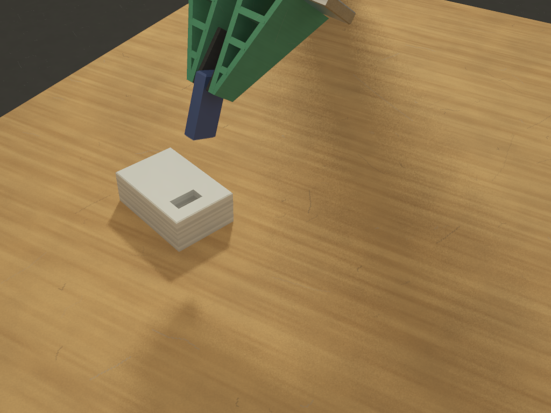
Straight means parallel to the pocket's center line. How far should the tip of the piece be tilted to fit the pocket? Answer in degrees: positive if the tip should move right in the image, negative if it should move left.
+14°
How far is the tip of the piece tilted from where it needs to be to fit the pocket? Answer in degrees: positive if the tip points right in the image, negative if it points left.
-14°
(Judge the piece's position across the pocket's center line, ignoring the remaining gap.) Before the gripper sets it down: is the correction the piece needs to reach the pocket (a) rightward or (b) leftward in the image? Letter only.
b
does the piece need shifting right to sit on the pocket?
no
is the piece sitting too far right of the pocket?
yes
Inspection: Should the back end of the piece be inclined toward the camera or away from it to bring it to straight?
The back end should be inclined 11° toward the camera.
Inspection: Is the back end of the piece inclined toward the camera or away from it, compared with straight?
The back end is inclined 11° away from the camera.
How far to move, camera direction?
3.2 mm toward the camera.
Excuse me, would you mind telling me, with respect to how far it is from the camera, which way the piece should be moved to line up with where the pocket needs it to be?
Nearer the camera
